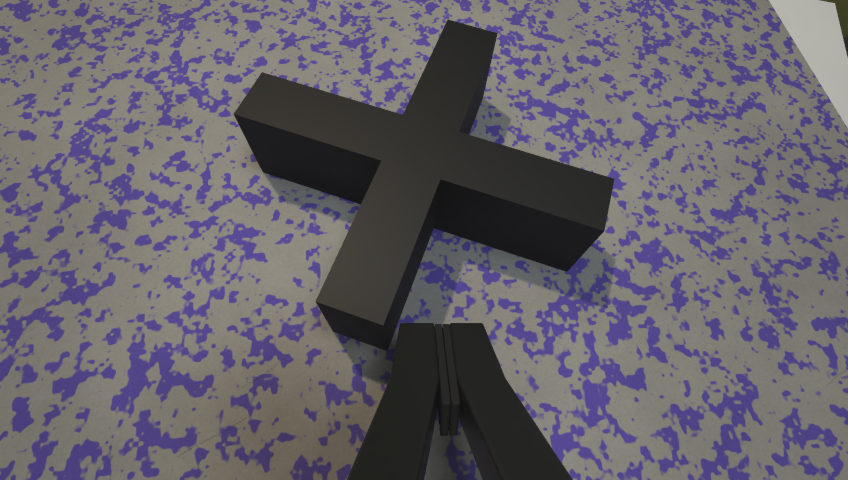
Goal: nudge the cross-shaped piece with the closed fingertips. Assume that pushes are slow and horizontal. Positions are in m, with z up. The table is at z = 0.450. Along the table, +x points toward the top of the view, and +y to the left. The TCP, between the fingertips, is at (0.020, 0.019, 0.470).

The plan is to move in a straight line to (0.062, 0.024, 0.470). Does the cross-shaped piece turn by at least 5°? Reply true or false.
true

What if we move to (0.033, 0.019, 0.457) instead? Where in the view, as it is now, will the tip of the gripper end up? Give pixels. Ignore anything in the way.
(437, 308)
